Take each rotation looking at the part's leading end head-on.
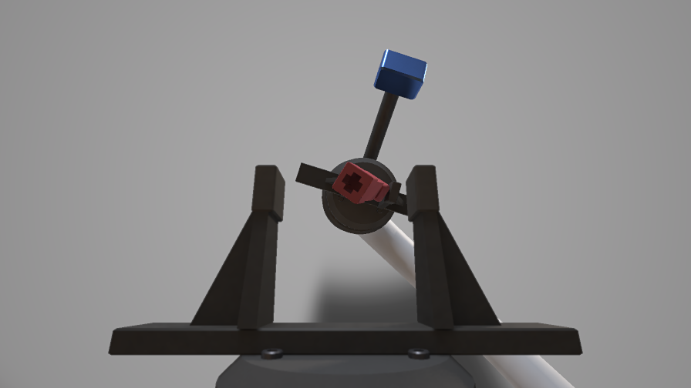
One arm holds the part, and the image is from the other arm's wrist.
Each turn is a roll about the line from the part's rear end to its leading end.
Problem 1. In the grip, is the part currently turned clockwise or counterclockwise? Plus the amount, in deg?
clockwise, 16 deg
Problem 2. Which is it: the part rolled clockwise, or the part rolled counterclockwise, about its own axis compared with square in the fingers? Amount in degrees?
clockwise, 16 deg
